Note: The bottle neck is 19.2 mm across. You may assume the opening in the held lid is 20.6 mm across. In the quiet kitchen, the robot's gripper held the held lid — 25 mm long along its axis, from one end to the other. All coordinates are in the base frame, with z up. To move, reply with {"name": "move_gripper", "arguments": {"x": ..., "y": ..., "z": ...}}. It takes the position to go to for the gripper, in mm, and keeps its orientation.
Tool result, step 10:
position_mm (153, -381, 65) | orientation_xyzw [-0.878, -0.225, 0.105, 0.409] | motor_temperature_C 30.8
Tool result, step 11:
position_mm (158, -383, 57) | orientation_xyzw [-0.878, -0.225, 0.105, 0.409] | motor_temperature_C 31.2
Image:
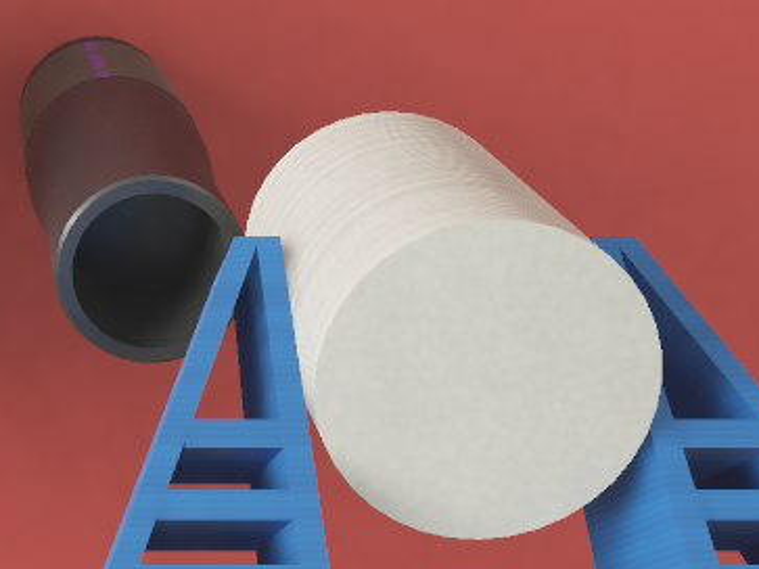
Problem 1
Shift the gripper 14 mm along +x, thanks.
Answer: {"name": "move_gripper", "arguments": {"x": 172, "y": -383, "z": 57}}

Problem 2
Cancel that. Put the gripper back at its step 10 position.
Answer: {"name": "move_gripper", "arguments": {"x": 153, "y": -381, "z": 65}}
